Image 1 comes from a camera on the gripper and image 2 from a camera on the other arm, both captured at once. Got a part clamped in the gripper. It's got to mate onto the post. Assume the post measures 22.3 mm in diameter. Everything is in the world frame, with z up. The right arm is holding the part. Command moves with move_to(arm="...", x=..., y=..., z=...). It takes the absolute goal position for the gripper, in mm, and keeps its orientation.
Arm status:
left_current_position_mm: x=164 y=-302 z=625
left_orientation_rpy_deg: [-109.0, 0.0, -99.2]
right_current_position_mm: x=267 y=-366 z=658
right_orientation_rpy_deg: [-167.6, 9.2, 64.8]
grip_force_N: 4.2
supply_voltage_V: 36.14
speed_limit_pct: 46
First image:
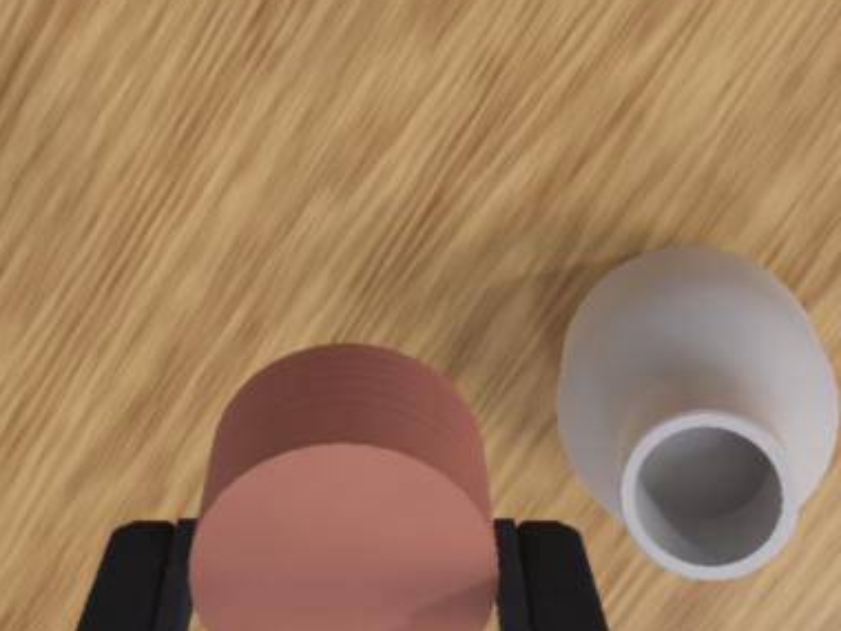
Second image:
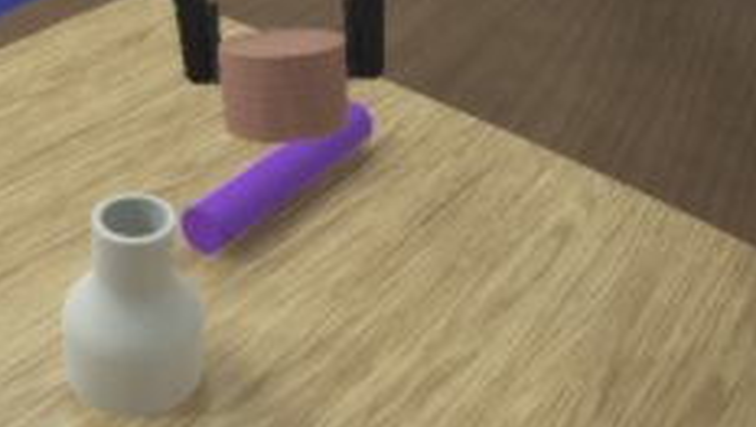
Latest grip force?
4.2 N
